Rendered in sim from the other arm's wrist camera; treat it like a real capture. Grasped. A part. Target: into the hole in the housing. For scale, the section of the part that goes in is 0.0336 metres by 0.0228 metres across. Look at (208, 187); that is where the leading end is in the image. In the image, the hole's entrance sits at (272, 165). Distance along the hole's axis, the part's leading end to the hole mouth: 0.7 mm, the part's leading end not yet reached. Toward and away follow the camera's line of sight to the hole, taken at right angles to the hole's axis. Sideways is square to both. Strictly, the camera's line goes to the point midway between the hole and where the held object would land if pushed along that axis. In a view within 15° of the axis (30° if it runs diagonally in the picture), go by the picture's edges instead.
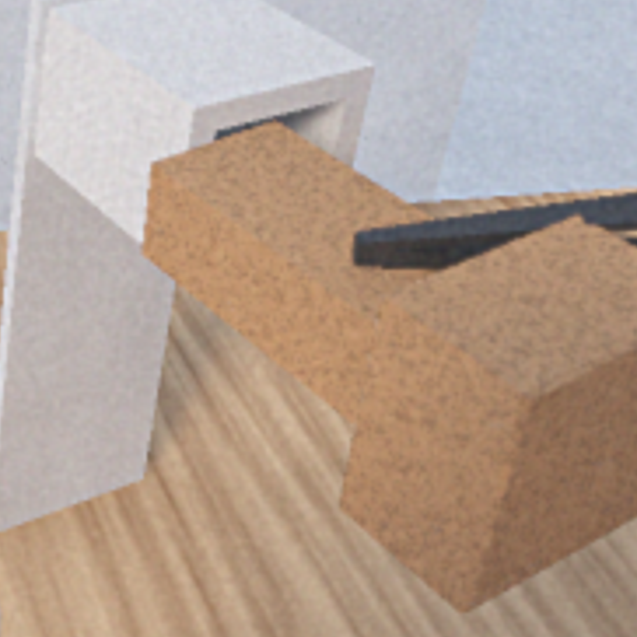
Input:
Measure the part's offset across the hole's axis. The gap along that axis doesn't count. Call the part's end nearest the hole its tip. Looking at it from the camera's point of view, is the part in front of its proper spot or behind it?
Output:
front

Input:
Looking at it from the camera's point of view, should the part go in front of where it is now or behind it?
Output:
behind

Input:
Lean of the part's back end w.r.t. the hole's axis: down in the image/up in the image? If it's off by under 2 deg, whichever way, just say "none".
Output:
none

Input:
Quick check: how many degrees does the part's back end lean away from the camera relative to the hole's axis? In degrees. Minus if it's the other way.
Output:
1

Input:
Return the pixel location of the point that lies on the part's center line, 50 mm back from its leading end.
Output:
(386, 312)

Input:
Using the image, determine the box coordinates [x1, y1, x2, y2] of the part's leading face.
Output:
[141, 120, 275, 254]

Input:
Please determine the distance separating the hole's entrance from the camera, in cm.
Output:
32.1 cm

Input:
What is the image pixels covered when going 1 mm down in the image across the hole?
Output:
4.6

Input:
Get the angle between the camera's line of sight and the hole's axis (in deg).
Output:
53 deg

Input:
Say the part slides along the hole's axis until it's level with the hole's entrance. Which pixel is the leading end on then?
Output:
(206, 185)

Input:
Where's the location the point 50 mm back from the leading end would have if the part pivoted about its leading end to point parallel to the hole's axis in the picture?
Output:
(380, 315)
